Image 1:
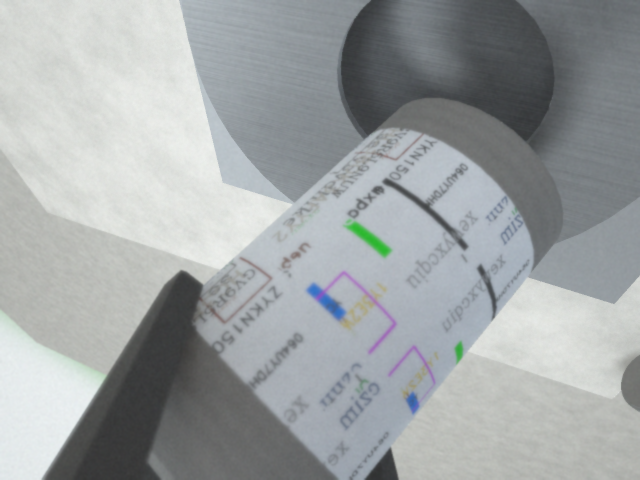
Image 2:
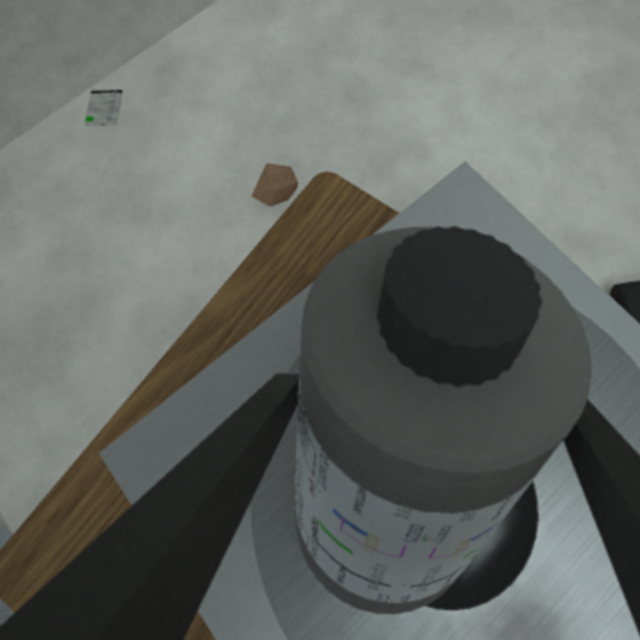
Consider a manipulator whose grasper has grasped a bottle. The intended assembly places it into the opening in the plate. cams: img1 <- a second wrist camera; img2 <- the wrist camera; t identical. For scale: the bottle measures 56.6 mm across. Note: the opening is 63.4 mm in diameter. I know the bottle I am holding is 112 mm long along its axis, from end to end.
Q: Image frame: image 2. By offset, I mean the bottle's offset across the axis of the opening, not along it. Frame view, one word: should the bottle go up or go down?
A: up
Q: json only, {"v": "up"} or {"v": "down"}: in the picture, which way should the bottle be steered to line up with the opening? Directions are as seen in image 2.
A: {"v": "up"}
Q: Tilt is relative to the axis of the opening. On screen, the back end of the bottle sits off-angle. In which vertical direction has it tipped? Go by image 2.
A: Up
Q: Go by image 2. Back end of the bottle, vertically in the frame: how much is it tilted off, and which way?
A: 22°, up
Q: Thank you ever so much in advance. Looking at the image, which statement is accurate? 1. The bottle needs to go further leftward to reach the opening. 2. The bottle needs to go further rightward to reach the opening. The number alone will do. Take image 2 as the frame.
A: 2
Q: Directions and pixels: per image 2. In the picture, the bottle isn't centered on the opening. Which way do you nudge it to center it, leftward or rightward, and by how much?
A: Rightward, 21 mm
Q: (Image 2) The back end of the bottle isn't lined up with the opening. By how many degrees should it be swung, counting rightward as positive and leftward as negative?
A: -8°
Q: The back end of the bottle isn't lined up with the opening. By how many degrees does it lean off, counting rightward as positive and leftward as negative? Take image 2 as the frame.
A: +8°
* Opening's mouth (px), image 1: (435, 91)
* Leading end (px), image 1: (467, 181)
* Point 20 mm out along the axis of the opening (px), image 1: (416, 128)
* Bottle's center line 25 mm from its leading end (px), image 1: (412, 239)
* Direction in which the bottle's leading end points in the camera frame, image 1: [0.69, -0.66, 0.29]
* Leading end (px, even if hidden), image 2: (385, 510)
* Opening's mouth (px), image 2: (447, 504)
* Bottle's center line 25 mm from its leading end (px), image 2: (396, 478)
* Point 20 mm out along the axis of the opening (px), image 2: (453, 507)
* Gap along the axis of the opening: 20 mm
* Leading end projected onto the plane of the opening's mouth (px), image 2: (385, 507)
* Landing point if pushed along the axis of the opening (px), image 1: (480, 141)
